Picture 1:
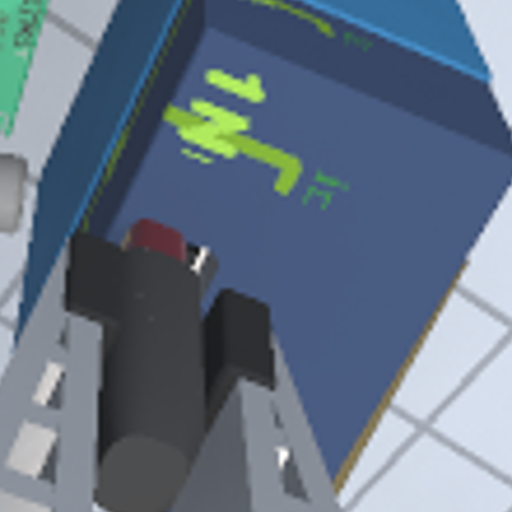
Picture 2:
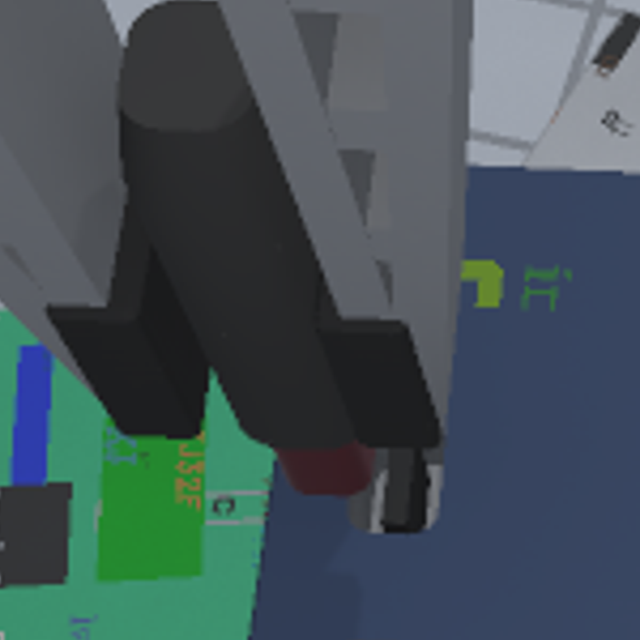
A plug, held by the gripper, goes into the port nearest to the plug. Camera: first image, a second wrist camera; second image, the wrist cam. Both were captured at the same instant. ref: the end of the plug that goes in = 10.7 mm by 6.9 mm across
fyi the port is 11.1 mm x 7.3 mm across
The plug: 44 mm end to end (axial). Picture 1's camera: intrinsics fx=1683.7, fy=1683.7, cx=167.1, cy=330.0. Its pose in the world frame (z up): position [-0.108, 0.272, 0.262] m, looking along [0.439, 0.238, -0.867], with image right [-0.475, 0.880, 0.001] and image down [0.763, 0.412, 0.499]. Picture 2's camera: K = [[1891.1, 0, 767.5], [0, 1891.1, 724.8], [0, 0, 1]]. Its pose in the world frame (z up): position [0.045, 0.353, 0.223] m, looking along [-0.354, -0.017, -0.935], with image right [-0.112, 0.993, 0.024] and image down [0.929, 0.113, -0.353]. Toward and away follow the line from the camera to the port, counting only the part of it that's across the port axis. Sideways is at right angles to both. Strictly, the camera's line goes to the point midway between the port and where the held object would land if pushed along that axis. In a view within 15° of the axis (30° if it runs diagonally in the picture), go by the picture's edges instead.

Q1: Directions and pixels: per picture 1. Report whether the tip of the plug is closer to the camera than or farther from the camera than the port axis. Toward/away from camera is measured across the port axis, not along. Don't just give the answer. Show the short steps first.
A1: Picture 1: tip at [144, 261], port at [176, 284]
Picture 2: tip at [334, 437], port at [397, 471]
Let g be the gap along the axis, d the offset away from picture 1's camera, and s the offset to the right in picture 1
s ≈ -3.8 mm
In picture 1 it looks -2.7 mm out along the axis: 0.48 g + 0.88 d + 0.02 s = -2.7
In picture 2 it looks 4.0 mm out along the axis: 0.5 g - 0.87 d + 0.02 s = 4.0
Solving: g = 1.5 mm, d = -3.8 mm
Answer: closer
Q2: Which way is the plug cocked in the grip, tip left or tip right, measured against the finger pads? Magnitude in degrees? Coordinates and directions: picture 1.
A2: 0°
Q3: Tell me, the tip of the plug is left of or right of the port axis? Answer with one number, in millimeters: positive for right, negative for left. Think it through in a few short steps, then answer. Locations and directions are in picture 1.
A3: Tip at [144, 261], port at [176, 284]
Gap along the axis ≈ 1.6 mm
Pushed straight in, it lands at [145, 255]
Its miss has a component of 31.8 px left
Scale that way ≈ 8.47 px/mm
Offset = 31.8 / 8.47 = 3.8 mm
Answer: -3.8
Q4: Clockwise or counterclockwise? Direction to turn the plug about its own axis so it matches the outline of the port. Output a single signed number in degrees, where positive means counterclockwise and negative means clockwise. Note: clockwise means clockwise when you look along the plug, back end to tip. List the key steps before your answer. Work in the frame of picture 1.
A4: Across its tip, its midline runs from [118, 250] to [171, 272]
Matched to the port, that would run from [118, 250] to [171, 272]
So it's rolled about 0°
Answer: 0
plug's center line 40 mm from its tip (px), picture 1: [140, 454]
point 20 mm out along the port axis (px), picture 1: [177, 372]
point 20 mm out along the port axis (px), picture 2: [352, 337]
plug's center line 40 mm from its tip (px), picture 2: [209, 111]
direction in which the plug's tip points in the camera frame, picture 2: [-0.02, 0.35, 0.94]
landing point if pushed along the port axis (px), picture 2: [338, 447]
